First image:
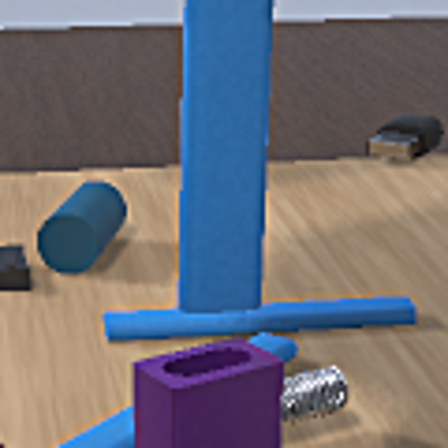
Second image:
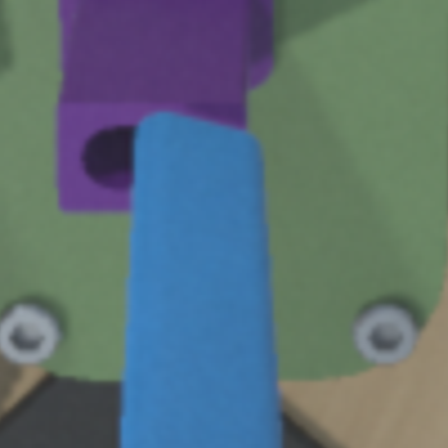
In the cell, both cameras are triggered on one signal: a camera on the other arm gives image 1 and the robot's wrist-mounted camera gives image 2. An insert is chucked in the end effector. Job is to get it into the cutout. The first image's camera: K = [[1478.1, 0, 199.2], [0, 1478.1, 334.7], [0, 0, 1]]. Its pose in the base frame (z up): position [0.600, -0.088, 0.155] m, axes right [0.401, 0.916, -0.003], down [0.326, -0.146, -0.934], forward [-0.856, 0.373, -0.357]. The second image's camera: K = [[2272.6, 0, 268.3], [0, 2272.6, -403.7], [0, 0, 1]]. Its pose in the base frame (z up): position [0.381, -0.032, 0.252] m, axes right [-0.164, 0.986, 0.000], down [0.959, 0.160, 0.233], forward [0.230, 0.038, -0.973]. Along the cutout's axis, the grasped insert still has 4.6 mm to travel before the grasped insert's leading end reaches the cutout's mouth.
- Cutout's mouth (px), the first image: (207, 361)
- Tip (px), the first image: (219, 306)
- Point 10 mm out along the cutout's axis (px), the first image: (207, 274)
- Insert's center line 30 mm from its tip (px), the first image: (228, 33)
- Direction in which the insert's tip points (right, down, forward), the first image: [-0.02, 0.94, 0.34]
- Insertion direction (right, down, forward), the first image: [0.00, 0.93, 0.36]
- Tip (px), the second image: (199, 146)
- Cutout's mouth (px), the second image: (151, 158)
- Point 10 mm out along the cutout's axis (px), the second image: (144, 224)
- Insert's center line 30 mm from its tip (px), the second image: (201, 377)
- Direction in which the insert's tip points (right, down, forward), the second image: [-0.03, -0.23, 0.97]
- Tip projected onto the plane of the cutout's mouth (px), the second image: (201, 117)
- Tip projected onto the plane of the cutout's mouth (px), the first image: (219, 345)
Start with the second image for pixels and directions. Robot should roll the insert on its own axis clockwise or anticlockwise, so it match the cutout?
anticlockwise
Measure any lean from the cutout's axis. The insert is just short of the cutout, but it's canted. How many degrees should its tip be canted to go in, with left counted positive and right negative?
-2°
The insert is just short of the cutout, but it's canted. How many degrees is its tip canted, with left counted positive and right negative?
+2°
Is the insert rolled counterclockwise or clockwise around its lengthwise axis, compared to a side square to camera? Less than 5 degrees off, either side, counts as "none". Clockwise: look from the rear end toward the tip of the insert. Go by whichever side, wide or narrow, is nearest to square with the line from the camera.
Clockwise
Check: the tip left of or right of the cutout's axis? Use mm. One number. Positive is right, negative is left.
3
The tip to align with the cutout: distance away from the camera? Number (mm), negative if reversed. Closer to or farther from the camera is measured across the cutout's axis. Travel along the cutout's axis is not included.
4
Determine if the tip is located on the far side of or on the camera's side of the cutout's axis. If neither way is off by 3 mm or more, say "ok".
Camera's side
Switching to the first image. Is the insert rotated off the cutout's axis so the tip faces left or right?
Left
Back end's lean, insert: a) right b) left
a
